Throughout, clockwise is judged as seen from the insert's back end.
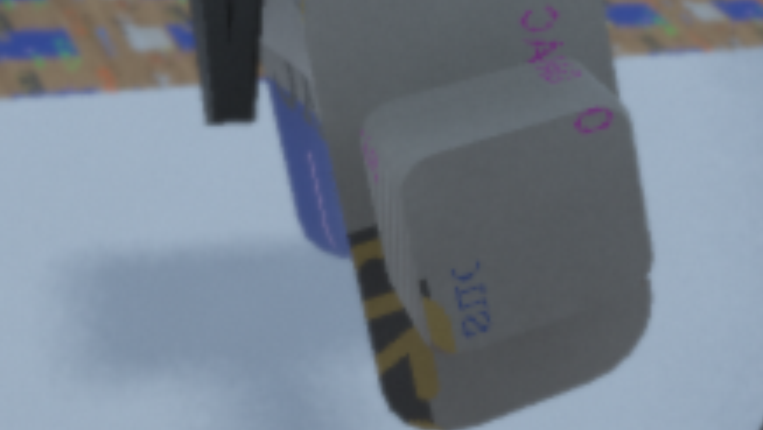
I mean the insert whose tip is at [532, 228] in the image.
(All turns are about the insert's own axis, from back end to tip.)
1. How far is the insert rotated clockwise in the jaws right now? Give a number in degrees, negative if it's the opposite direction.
16
